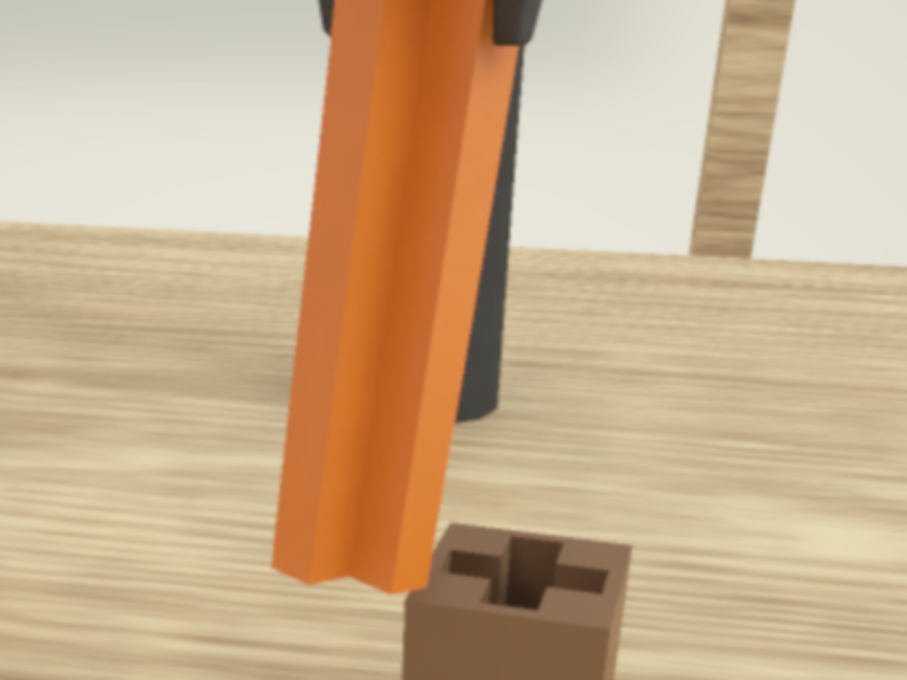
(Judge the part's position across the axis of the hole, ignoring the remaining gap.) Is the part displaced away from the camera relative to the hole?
No
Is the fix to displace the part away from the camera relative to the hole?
Yes
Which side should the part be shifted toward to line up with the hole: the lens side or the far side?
the far side
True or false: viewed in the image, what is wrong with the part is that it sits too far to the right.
False
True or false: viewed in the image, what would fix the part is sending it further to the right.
True
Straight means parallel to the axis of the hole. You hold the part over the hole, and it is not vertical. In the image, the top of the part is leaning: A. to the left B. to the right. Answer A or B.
B
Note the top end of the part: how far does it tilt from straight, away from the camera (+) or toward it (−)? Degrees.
8.1°
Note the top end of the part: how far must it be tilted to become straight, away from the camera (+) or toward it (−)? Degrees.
-8.1°
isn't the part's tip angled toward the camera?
yes
